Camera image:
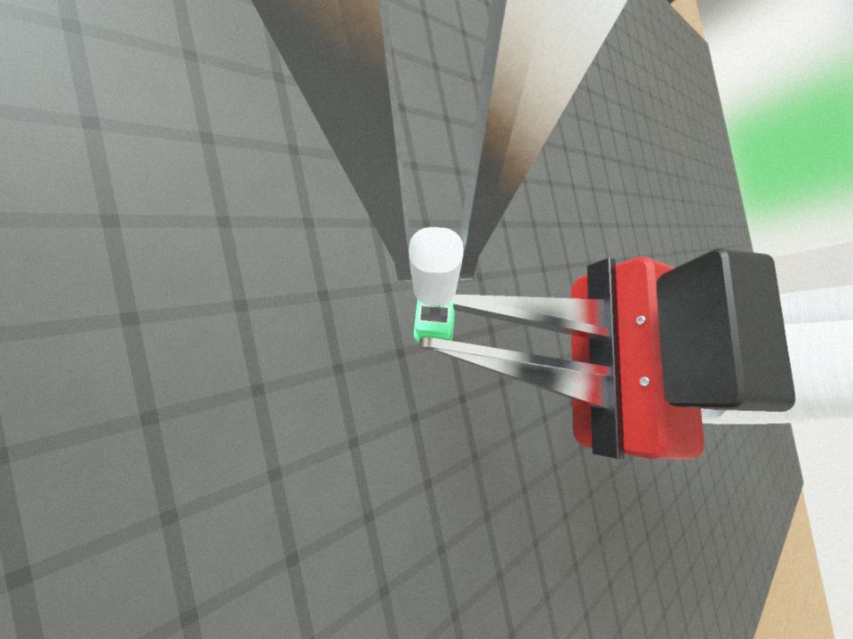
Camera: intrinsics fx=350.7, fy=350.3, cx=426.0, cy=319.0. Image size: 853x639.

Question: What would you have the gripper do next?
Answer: Turn the gripped connector 2° clockwise, as seen from its rear end. Move the gripped connector 0.0030 m towards the camera. Then guide it straight in.
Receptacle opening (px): [434, 313]
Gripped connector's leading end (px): [434, 299]
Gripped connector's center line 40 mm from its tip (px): [435, 260]
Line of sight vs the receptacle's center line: 15°
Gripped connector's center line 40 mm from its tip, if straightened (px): [434, 258]
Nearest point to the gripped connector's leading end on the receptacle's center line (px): [434, 306]
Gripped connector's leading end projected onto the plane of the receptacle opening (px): [434, 307]
